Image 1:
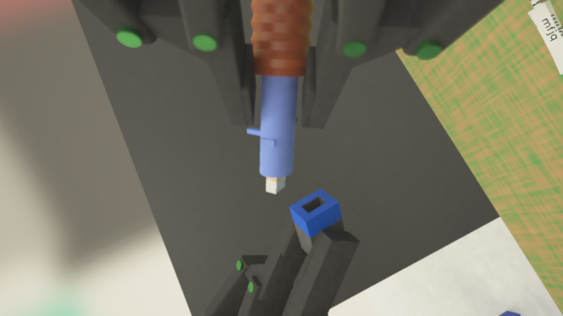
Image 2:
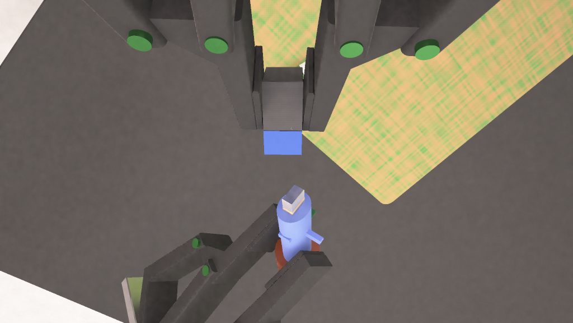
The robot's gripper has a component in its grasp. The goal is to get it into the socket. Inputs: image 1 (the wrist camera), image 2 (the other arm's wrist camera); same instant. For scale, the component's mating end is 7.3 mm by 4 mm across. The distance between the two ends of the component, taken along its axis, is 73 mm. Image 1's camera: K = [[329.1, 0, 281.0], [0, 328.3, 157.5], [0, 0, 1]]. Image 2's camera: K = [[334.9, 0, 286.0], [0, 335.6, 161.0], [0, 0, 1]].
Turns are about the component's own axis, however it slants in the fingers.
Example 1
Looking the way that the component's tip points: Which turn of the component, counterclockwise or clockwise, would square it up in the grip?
counterclockwise
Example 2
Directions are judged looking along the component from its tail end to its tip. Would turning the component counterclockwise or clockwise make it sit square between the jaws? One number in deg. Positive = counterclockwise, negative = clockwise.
27
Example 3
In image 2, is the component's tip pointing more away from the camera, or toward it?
toward
